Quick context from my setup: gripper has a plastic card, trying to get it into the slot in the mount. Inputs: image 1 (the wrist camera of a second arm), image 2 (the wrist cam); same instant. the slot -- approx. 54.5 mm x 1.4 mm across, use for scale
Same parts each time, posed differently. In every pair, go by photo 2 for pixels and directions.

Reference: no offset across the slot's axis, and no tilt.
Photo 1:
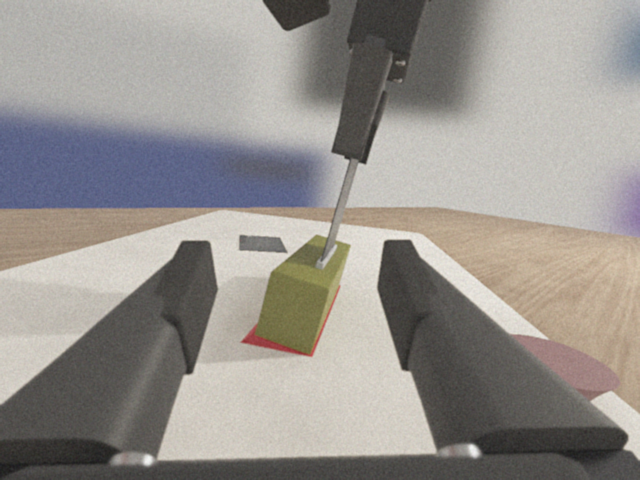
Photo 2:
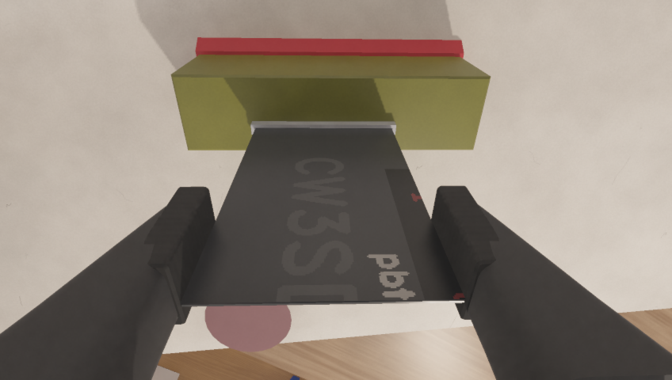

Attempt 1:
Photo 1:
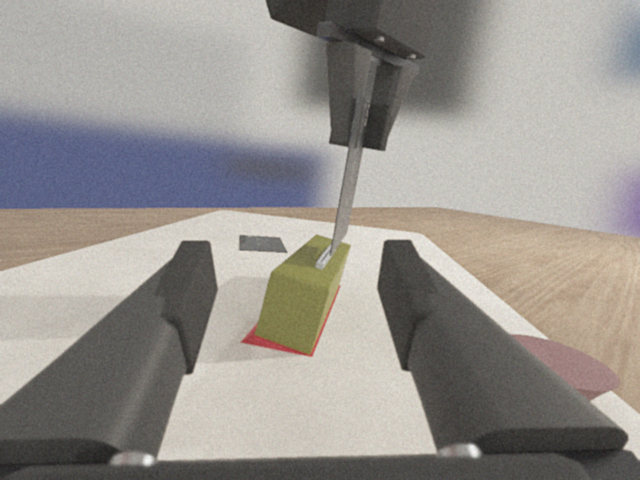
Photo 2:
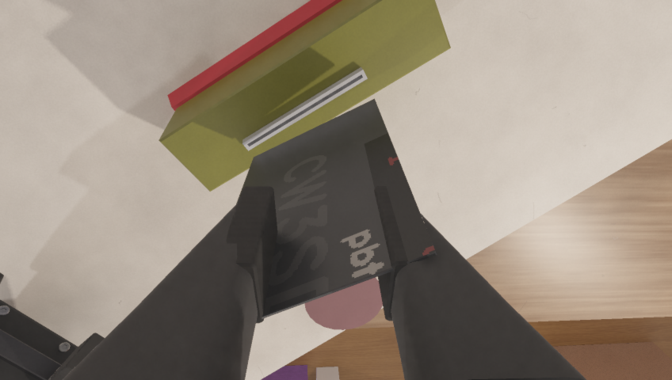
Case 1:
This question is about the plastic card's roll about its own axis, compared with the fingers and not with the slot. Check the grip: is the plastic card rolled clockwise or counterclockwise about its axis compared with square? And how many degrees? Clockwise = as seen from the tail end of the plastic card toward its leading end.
counterclockwise, 27 degrees
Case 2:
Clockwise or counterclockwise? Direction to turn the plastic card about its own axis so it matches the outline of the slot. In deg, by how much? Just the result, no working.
counterclockwise, 3 degrees
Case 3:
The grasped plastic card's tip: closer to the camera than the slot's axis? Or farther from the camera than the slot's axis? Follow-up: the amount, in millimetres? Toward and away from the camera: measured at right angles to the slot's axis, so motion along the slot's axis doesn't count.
farther, 5.0 mm

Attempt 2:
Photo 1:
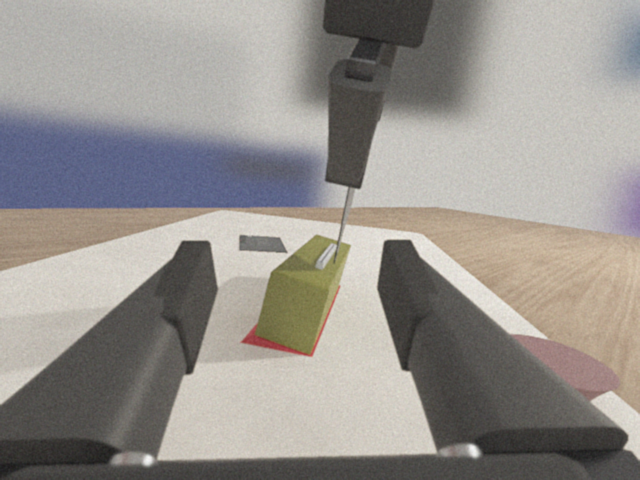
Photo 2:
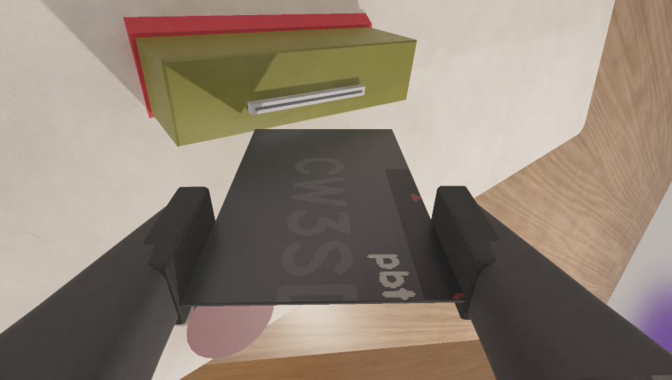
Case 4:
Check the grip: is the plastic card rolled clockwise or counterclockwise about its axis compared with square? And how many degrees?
0 degrees
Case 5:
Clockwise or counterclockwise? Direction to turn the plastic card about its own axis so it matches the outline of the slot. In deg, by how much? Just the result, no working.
clockwise, 3 degrees
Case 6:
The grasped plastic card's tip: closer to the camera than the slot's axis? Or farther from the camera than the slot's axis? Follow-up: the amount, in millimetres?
closer, 2.1 mm

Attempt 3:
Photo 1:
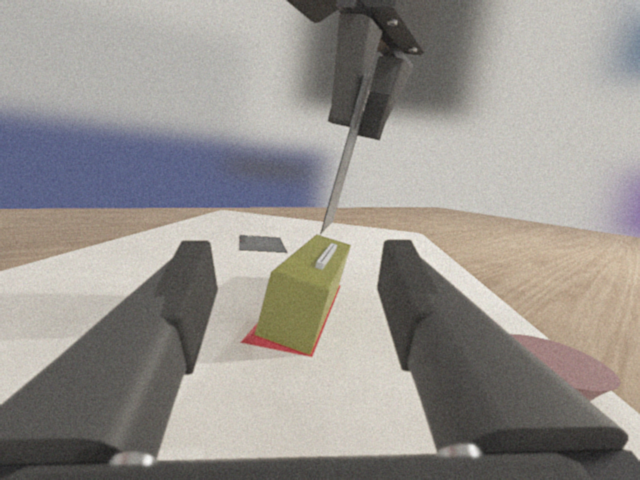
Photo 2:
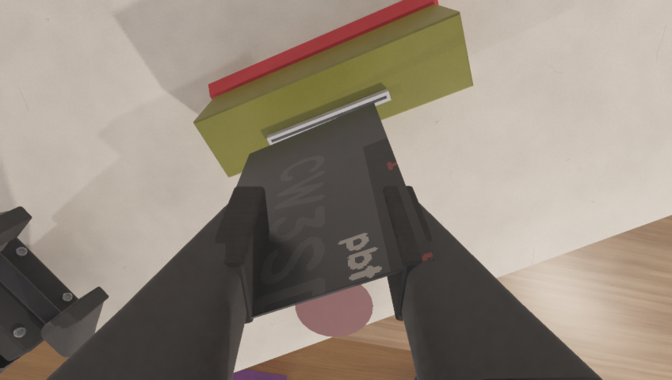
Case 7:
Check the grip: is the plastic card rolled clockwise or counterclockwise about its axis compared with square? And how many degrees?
counterclockwise, 23 degrees
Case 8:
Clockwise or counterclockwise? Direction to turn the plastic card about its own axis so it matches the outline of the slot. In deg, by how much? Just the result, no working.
clockwise, 1 degree
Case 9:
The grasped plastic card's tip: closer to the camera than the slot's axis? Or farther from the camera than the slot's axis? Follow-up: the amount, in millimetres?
closer, 1.7 mm

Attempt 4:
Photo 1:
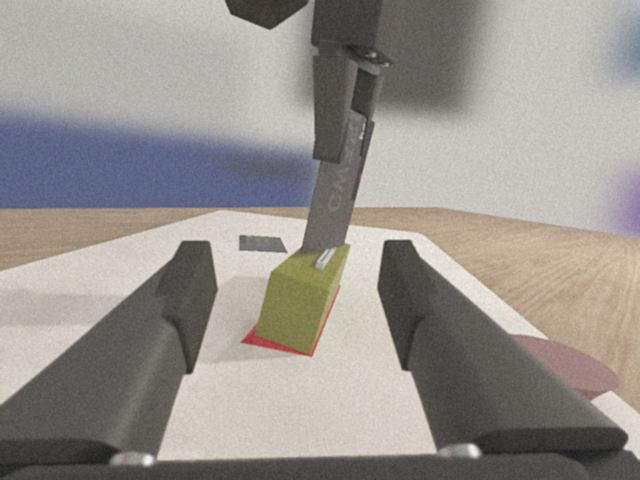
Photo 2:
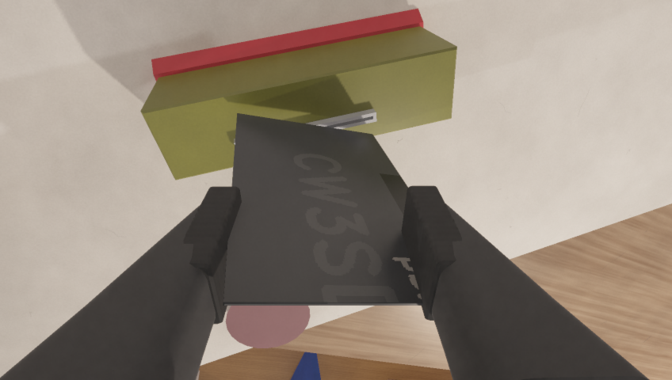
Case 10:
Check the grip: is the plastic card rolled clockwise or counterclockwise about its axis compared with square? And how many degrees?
clockwise, 13 degrees
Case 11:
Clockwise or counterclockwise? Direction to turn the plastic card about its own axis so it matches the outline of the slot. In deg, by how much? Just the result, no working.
counterclockwise, 22 degrees
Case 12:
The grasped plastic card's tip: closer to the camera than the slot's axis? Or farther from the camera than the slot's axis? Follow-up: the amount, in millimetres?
closer, 3.1 mm

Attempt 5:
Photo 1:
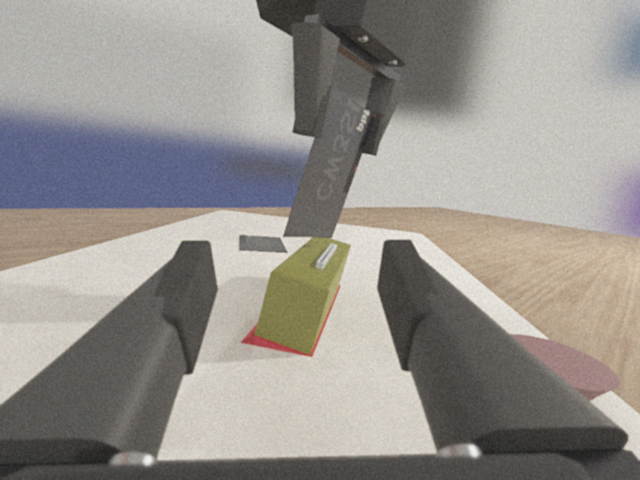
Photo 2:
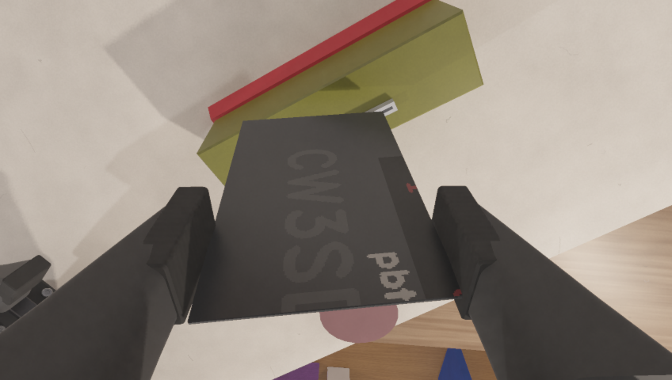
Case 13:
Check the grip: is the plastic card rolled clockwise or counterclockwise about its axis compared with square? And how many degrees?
counterclockwise, 3 degrees
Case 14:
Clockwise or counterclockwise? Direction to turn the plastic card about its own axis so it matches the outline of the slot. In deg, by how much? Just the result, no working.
counterclockwise, 25 degrees
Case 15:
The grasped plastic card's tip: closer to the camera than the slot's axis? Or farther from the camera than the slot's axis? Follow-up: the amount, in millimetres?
closer, 12.0 mm
